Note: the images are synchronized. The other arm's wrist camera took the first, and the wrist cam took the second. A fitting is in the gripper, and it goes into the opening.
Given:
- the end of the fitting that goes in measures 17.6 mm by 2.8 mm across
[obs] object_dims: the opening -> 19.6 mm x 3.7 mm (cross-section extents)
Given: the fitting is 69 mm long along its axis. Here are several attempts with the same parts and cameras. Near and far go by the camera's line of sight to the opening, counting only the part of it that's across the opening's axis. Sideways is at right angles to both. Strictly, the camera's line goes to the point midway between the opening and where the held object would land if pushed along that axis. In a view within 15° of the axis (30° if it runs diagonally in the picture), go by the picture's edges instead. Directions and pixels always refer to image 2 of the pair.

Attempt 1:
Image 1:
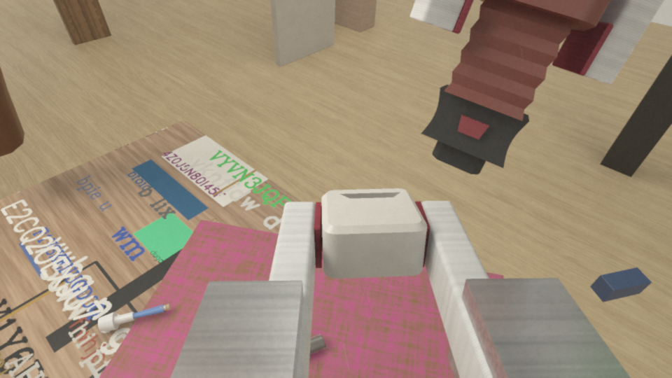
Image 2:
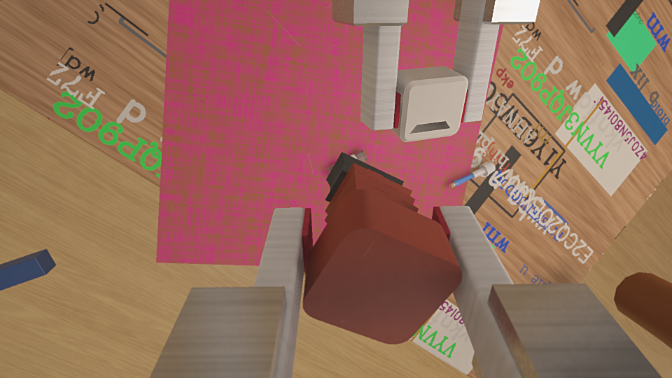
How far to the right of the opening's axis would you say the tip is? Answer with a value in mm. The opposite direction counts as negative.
-32.8

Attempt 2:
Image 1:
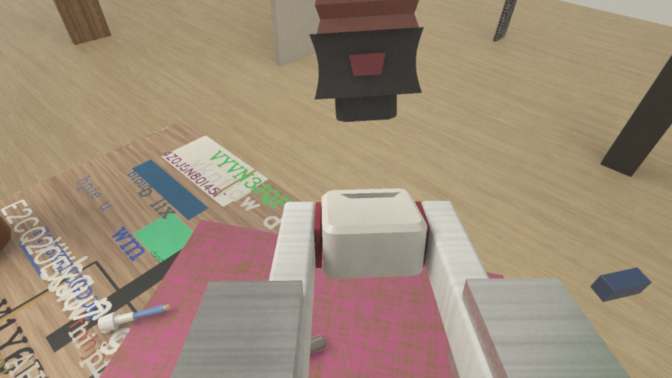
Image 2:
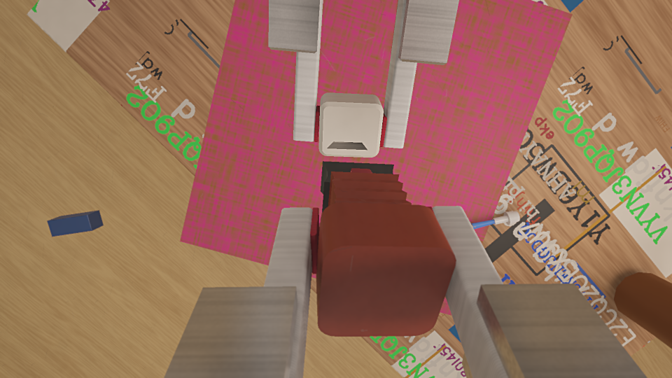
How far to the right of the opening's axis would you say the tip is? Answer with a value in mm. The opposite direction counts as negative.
1.8
